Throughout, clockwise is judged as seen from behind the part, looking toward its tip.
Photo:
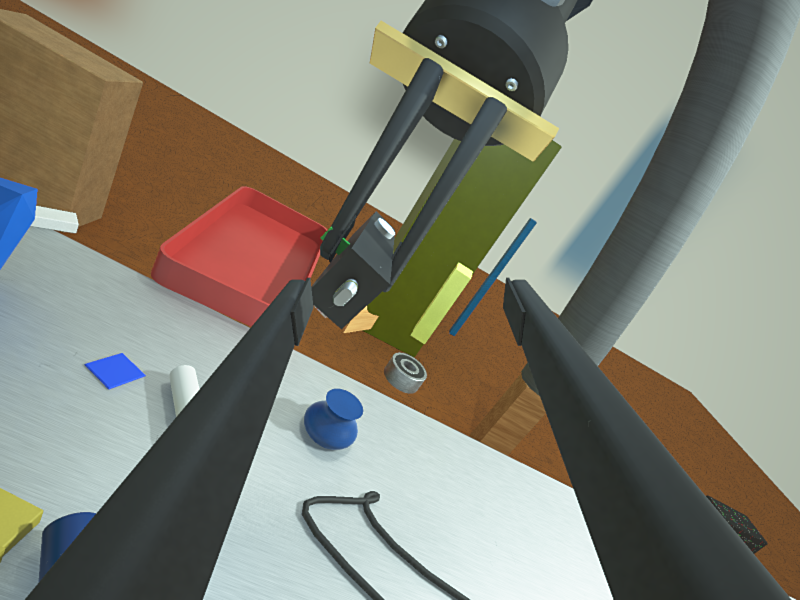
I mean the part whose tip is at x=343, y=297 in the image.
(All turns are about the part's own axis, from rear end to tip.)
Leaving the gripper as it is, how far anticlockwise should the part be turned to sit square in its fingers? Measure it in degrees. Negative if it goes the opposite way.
-16.5
